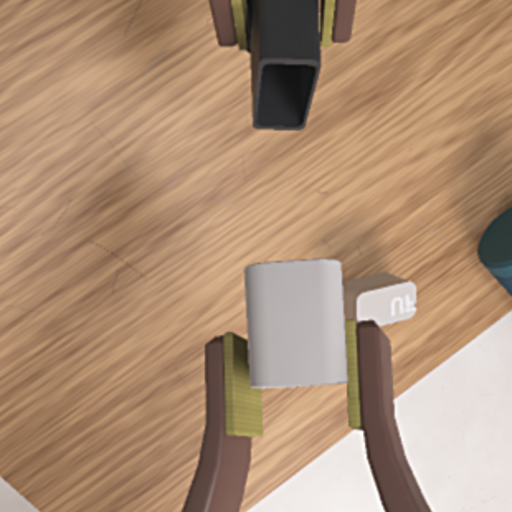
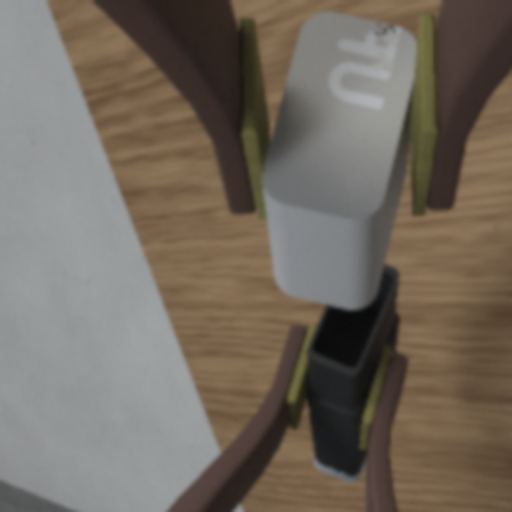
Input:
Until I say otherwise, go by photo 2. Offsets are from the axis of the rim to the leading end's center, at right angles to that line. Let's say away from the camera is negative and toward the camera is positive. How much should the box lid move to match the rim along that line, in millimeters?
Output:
-5.3 mm
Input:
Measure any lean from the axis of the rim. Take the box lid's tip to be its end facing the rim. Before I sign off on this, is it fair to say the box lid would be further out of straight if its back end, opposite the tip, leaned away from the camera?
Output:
Yes
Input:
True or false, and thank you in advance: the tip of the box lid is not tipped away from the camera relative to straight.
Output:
True
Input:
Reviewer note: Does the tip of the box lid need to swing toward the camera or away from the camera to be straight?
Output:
The tip needs to swing 5° away from the camera.
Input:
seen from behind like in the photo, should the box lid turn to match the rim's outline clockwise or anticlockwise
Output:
clockwise
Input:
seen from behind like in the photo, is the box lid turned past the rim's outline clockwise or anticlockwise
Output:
anticlockwise
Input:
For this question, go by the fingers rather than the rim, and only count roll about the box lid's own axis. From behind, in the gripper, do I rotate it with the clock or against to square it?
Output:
against
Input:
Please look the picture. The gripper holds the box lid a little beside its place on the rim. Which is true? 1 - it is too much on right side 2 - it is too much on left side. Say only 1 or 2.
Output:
2
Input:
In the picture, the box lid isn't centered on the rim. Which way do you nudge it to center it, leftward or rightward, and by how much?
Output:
Rightward, 2.2 mm
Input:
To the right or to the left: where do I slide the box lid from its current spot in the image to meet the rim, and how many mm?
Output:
To the right, 2.2 mm
